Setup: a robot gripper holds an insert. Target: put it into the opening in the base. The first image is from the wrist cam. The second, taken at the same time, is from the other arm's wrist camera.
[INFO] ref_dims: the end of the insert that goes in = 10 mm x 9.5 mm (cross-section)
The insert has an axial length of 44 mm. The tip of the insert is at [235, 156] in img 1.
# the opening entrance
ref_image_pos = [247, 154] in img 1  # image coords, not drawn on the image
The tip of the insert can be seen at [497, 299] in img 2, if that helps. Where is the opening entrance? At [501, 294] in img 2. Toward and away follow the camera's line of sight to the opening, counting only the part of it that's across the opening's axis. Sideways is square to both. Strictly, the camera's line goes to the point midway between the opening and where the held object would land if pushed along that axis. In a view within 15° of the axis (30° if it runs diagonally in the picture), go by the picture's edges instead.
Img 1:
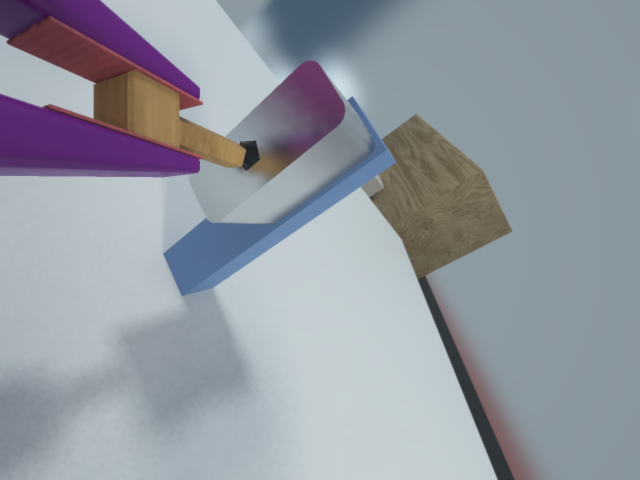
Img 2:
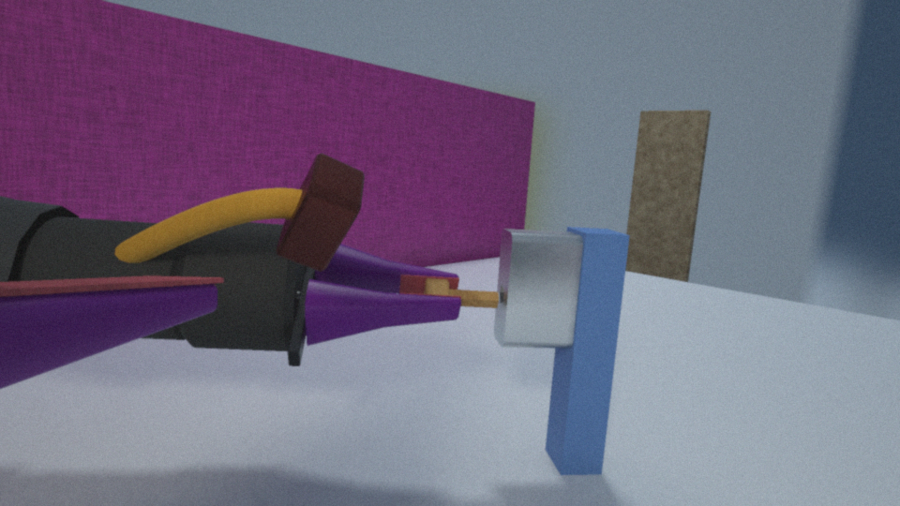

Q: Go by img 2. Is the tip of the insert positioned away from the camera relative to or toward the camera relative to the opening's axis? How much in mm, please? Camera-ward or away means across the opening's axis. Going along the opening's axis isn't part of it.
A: Away, 2.3 mm
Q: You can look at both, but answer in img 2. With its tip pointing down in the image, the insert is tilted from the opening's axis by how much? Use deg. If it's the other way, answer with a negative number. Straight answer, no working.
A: +1
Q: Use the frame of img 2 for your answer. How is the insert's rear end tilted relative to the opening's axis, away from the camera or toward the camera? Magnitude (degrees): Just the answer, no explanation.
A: Away, 2 degrees
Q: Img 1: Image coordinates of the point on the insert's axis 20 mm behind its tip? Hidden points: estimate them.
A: [191, 138]
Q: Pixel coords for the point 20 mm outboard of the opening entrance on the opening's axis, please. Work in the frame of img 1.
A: [206, 139]
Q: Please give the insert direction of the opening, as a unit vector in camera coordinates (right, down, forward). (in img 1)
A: [0.40, -0.04, 0.92]
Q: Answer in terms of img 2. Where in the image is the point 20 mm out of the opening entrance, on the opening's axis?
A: [469, 293]
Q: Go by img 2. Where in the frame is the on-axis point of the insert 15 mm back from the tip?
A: [472, 298]
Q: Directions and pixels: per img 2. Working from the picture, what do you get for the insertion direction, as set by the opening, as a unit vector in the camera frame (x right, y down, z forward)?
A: [0.99, 0.04, 0.15]
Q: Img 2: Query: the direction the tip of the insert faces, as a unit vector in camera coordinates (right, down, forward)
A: [0.99, 0.06, 0.12]
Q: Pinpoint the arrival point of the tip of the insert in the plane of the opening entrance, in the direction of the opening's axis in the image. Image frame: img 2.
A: [500, 299]
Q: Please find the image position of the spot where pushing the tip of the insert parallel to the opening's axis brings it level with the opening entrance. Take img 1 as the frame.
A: [239, 157]
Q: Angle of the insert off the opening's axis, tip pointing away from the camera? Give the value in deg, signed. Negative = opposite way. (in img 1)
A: -1
